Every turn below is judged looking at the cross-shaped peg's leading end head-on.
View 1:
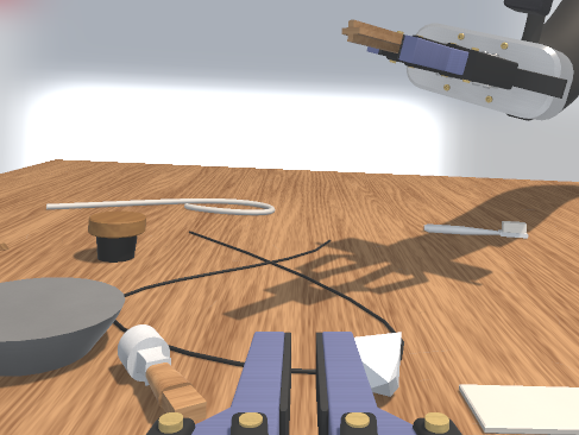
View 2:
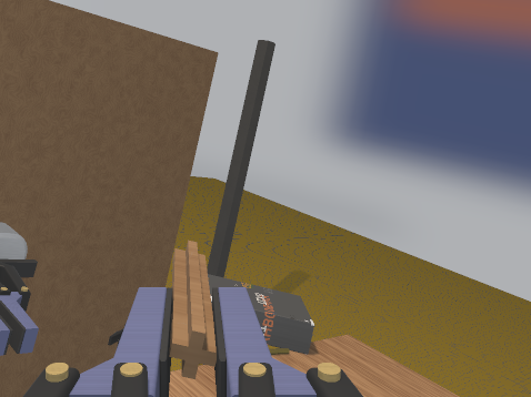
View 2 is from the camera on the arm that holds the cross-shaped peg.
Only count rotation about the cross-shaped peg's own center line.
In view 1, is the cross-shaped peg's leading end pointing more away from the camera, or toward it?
toward

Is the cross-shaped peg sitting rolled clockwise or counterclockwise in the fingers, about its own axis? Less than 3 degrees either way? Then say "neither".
counterclockwise

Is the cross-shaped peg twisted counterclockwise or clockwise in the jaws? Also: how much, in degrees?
13 degrees counterclockwise
